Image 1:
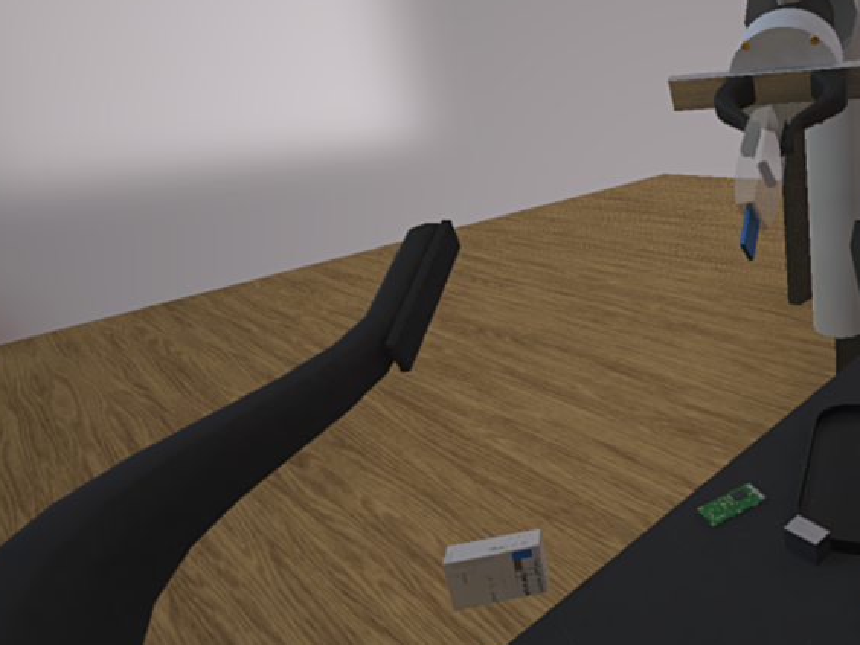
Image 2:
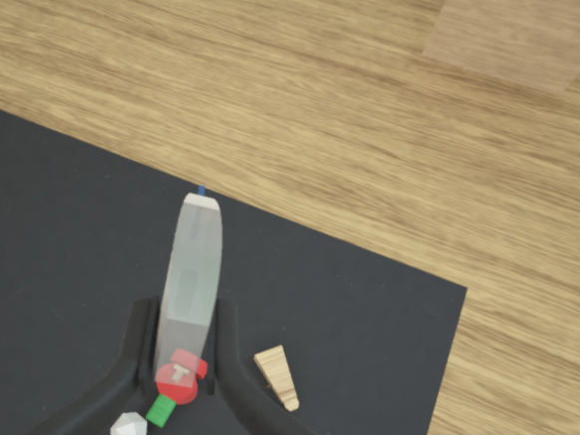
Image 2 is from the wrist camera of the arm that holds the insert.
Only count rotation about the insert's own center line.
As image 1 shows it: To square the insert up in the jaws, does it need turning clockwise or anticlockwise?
clockwise
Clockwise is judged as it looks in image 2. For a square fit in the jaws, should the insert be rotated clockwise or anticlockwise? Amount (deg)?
14 degrees anticlockwise
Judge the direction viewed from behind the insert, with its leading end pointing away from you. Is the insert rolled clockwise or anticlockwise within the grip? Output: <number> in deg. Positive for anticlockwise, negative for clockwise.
-14
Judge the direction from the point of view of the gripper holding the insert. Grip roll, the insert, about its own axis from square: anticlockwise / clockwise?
clockwise
